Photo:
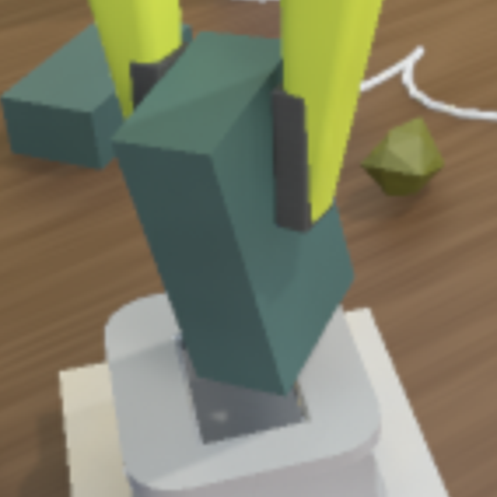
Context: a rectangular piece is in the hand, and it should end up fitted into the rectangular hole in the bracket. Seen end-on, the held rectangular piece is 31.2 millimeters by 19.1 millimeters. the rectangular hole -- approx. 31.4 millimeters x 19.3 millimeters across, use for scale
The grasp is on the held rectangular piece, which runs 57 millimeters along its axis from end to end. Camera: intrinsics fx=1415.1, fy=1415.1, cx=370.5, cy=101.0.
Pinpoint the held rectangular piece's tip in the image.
(277, 326)

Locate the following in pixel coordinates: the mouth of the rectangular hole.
(239, 375)

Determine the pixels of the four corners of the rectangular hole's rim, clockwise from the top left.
(178, 336), (272, 317), (305, 418), (202, 441)

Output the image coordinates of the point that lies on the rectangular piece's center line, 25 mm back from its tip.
(248, 230)

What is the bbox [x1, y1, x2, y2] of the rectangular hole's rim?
[178, 317, 305, 441]

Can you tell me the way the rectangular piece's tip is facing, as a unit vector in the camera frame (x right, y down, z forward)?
[0.17, 0.79, 0.59]

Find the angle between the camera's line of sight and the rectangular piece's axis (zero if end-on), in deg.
46°

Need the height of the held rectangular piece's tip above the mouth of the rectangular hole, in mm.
8.8 mm

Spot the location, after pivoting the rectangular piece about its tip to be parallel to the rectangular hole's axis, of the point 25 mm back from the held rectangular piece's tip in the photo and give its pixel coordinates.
(265, 218)

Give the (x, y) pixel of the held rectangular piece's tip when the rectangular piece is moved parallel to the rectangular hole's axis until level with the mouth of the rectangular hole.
(281, 361)

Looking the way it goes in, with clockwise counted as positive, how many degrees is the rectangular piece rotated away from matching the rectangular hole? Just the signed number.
+39

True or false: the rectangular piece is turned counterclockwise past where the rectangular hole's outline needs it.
False

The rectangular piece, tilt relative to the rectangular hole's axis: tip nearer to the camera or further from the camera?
Further

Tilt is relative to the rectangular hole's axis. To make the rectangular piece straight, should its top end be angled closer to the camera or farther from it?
It should be angled farther from the camera.

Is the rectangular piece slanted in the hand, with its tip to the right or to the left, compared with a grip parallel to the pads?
Right

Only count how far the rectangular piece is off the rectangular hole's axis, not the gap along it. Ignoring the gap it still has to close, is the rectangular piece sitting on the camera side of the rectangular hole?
No

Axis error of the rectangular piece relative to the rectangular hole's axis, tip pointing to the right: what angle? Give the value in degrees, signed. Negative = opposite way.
8

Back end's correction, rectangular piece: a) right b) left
a
